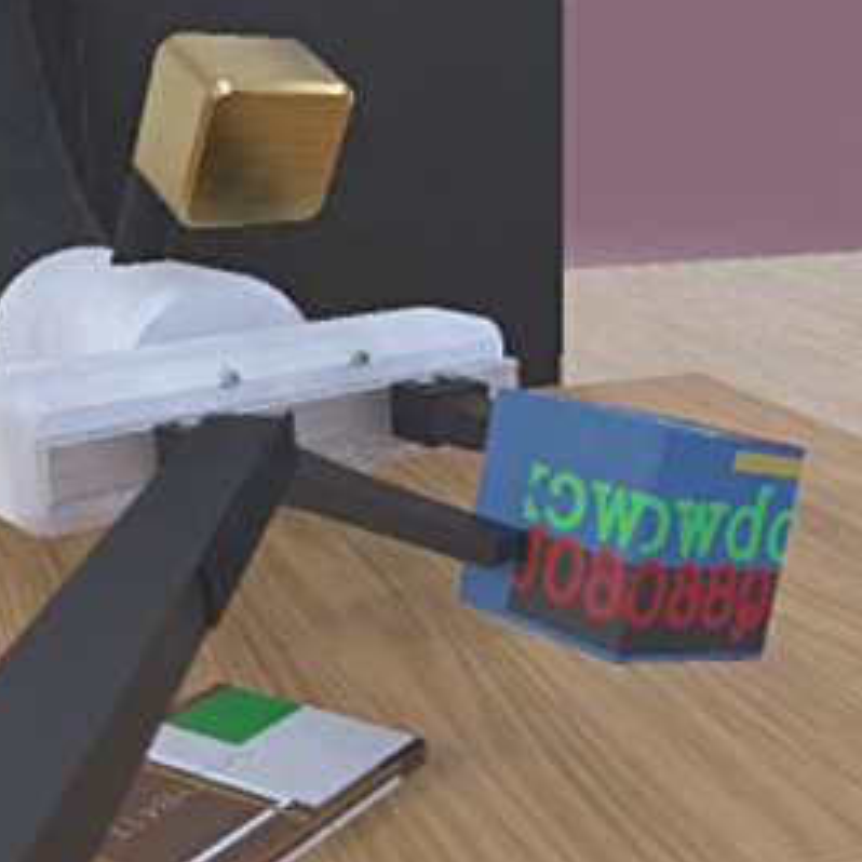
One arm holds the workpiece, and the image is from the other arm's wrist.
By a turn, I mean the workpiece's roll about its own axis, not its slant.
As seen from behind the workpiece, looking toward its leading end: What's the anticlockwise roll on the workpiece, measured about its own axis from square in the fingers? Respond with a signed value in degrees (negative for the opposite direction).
15.9
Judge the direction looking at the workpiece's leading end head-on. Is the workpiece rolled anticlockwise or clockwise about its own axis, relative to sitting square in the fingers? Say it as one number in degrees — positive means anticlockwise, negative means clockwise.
-15.9
